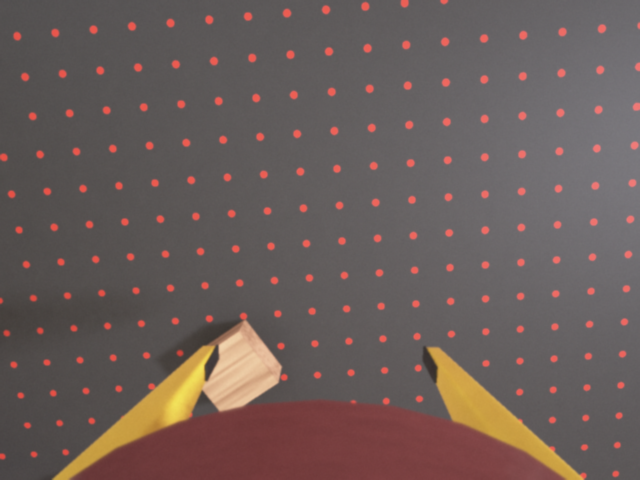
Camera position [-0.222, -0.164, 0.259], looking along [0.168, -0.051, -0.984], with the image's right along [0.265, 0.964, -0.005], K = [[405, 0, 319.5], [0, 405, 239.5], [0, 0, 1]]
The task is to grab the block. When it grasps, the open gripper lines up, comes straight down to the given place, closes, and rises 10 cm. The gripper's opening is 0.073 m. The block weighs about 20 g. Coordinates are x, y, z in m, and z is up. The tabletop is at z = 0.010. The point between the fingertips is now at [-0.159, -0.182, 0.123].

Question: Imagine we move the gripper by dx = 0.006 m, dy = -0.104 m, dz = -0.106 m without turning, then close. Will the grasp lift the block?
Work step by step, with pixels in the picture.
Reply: Open fingertips: [107, 326] and [223, 327]
Their height above the table: 0.007 m
Way in: a finger hits the block at [227, 339].
Answer: No.
